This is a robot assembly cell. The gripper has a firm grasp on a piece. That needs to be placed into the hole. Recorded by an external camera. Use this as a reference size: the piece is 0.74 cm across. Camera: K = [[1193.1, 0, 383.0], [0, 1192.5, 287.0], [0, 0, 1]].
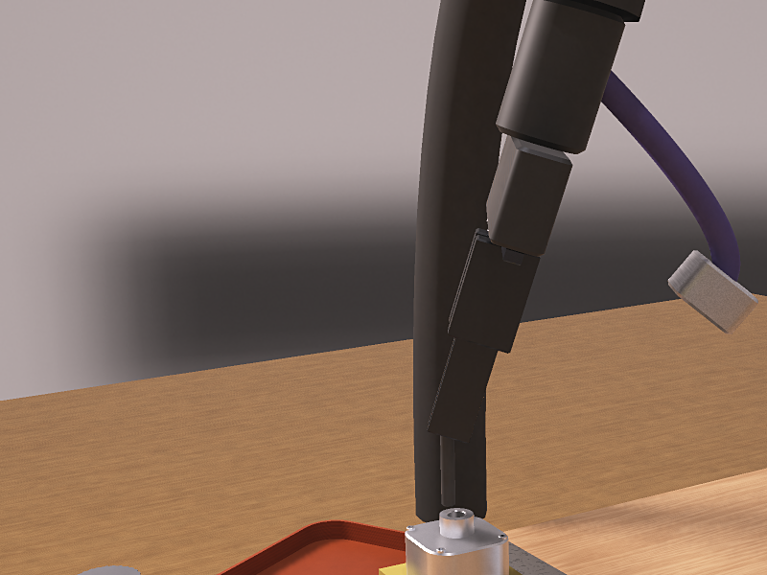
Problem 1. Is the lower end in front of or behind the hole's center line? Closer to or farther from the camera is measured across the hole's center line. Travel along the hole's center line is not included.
behind
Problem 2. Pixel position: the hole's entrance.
(456, 514)
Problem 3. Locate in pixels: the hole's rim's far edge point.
(456, 510)
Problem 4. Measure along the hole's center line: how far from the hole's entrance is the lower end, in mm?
4 mm
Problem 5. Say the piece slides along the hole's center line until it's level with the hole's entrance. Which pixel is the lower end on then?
(448, 511)
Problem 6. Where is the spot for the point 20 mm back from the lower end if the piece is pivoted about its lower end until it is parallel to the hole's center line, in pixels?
(447, 467)
